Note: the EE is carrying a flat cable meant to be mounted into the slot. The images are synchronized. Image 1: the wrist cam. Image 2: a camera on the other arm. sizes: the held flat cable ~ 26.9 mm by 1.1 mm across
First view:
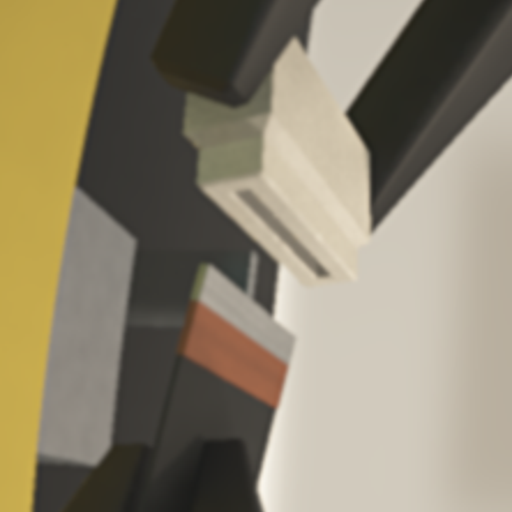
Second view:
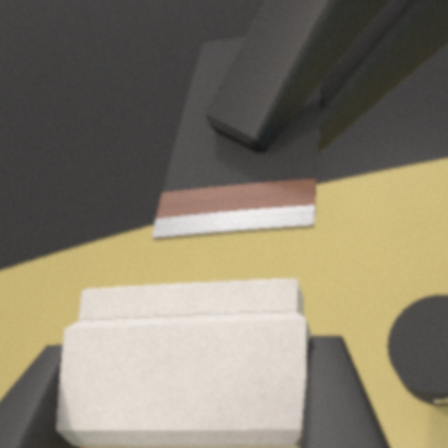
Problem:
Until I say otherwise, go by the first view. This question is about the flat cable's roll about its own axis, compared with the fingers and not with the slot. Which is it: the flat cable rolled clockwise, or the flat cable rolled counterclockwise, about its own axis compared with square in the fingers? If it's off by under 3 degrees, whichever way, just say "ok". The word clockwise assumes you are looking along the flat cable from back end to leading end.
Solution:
counterclockwise
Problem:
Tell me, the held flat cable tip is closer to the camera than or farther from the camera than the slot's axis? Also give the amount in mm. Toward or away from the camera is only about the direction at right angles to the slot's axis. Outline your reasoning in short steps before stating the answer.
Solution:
The first view: leading end at (254, 304), slot at (286, 239)
The second view: leading end at (231, 232), slot at (192, 291)
Let g be the gap along the axis, d the offset away from the first view's camera, and s the offset to the right in the first view
s ≈ -3.9 mm
In the first view it looks 7.9 mm out along the axis: 0.9 g + 0.43 d + 0.01 s = 7.9
In the second view it looks 5.6 mm across the axis (right is positive): -0.75 d - 0.66 s = 5.6
Solving: g = 10.7 mm, d = -4.0 mm
Answer: closer, 4.0 mm
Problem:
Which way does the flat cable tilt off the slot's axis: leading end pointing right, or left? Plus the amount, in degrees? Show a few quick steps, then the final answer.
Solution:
Leading end at (254, 304)
10 mm back along its center line: (233, 384)
If it were straight, that would be at (252, 384)
The difference has a component of 19.9 px left
At about 8.47 px/mm, that's 19.9 / 8.47 = 2.3 mm
Its back end leans asin(2.3 / 10) = 13° that way, so its leading end points right
Answer: right, 13 degrees
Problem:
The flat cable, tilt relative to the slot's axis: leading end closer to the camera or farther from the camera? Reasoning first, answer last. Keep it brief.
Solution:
If it were straight, the flat cable would be seen about 69° from end-on
It's seen about 76° from end-on
Its back end leans 76 - 69 = 7° farther from the camera, so its leading end points closer to the camera
Answer: closer
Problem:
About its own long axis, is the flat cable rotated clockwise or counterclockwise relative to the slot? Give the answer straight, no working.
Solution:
clockwise
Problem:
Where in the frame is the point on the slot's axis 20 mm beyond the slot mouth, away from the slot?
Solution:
(285, 388)
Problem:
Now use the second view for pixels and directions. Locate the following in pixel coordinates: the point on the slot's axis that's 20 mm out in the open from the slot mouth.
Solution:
(201, 178)
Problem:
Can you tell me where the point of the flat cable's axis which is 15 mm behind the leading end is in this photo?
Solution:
(240, 166)
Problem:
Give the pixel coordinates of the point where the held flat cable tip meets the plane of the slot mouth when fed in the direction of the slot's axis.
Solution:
(227, 294)
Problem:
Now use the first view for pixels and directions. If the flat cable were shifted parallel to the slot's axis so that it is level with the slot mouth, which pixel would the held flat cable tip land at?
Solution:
(256, 225)
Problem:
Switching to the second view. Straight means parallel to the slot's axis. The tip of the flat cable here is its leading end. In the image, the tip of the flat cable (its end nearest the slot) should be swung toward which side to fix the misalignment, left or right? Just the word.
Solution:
right
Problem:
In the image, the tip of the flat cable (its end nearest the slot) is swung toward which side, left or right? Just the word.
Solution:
left
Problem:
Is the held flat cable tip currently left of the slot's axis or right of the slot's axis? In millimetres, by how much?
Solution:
right, 5.6 mm
